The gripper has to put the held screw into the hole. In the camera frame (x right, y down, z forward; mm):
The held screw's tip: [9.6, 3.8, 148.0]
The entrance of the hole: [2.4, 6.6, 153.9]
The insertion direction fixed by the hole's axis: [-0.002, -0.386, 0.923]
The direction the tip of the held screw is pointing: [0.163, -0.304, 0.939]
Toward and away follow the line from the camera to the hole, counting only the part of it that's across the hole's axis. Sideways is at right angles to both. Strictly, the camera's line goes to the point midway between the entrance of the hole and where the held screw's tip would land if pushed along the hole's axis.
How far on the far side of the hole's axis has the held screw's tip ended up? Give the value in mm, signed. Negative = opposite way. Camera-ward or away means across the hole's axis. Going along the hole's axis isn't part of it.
-4

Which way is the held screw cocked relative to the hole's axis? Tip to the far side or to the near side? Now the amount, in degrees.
6° to the far side

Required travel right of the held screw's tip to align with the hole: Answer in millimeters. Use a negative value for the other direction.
-8

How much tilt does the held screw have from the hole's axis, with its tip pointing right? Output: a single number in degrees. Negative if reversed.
9
